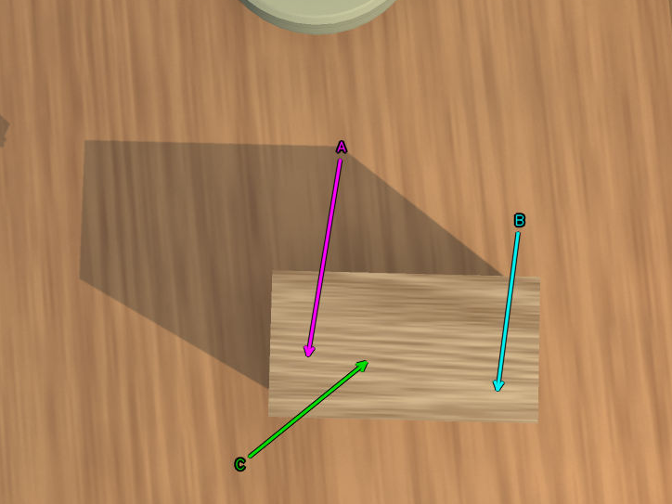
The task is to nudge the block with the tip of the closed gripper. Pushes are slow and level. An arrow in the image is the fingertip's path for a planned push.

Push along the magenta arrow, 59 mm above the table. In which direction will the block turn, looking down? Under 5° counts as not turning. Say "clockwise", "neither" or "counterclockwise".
counterclockwise
